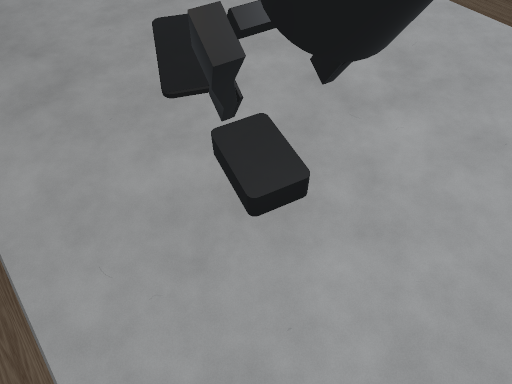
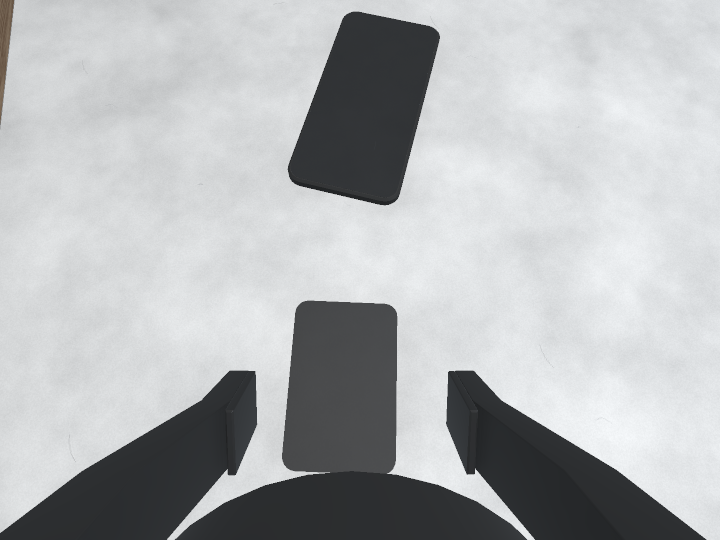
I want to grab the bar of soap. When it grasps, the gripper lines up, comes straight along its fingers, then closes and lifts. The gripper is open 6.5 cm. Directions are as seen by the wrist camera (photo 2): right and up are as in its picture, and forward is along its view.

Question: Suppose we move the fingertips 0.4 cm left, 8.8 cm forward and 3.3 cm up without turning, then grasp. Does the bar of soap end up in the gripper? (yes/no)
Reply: no

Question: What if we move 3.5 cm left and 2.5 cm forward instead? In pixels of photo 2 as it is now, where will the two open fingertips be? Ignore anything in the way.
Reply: (181, 379) and (345, 380)

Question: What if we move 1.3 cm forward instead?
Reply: (264, 388) and (440, 388)

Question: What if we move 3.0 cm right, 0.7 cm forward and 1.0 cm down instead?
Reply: (344, 419) and (525, 419)

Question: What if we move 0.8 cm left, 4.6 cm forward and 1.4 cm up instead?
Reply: (263, 335) and (410, 335)

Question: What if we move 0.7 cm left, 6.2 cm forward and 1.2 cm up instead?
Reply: (272, 336) and (407, 337)

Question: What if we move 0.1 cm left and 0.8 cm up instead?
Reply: (254, 375) and (444, 375)

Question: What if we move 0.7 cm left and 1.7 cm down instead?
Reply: (237, 447) and (427, 446)
